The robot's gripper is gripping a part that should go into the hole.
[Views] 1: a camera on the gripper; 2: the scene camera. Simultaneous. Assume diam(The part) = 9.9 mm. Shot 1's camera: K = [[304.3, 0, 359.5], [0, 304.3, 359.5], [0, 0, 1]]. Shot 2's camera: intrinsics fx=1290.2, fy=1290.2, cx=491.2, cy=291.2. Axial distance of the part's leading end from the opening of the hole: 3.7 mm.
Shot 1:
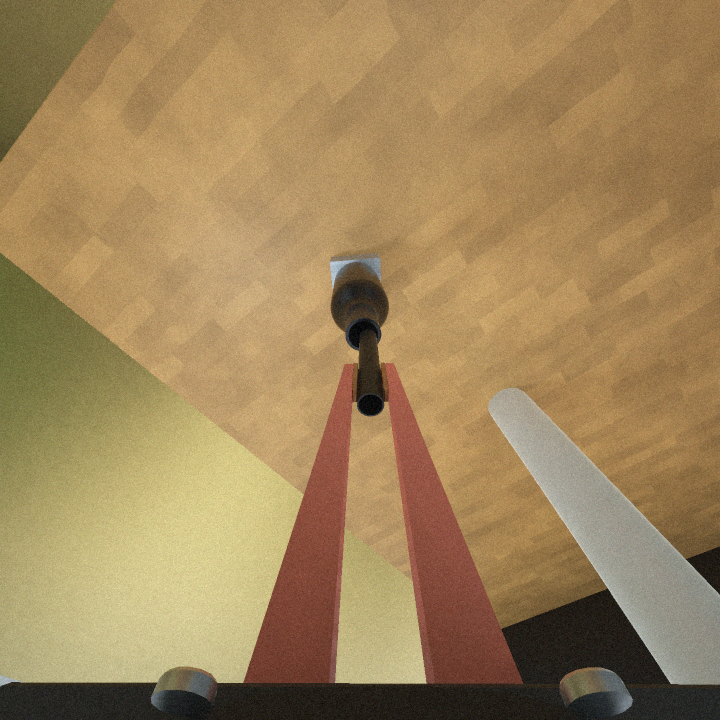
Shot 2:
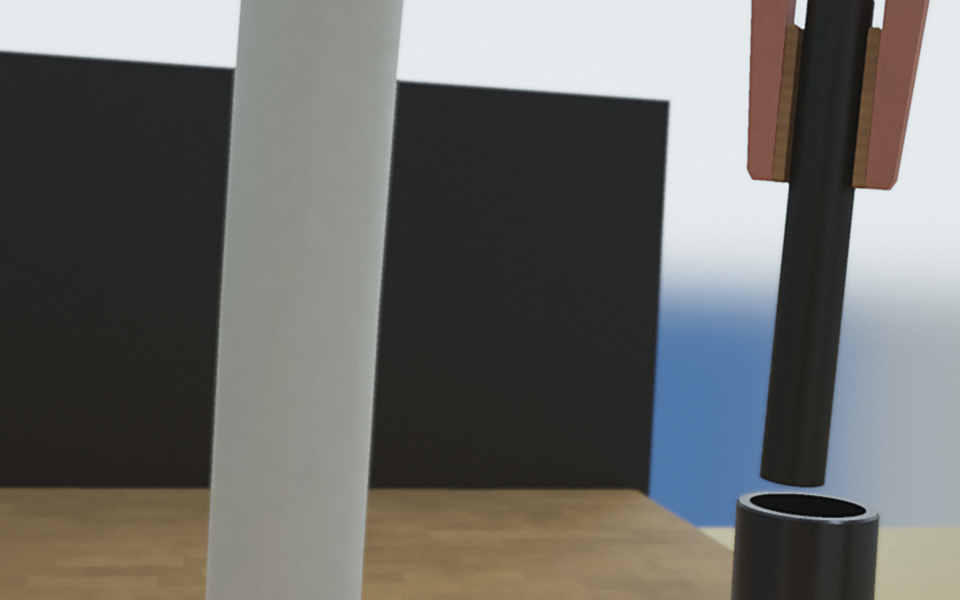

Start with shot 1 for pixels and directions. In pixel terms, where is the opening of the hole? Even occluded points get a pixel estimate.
[363, 335]
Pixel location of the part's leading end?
[368, 337]
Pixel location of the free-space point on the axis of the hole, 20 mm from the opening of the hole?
[365, 349]
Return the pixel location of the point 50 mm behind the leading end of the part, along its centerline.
[369, 376]
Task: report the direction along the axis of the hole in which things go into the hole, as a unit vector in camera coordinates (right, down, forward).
[-0.04, -0.44, 0.90]
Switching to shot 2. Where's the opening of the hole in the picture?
[807, 505]
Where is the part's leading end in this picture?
[791, 479]
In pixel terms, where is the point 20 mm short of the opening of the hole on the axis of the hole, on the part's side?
[815, 374]
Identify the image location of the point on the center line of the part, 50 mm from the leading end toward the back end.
[825, 152]
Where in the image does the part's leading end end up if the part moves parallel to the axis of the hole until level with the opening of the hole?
[790, 503]
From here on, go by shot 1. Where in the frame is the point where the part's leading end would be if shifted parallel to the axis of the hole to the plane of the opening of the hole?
[367, 334]
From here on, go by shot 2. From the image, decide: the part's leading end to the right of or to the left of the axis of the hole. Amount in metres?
left, 0.0025 m
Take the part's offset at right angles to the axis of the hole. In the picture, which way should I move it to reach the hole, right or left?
right
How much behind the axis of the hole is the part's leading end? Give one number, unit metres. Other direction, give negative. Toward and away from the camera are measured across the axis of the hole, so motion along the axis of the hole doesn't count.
0.0003
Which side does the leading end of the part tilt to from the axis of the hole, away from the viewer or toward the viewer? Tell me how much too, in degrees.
away, 3°
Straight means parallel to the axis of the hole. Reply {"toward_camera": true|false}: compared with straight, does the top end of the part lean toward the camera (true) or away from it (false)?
{"toward_camera": true}
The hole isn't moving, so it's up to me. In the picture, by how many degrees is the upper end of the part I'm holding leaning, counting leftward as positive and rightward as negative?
-2°
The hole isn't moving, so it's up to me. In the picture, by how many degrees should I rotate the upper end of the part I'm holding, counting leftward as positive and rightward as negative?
2°
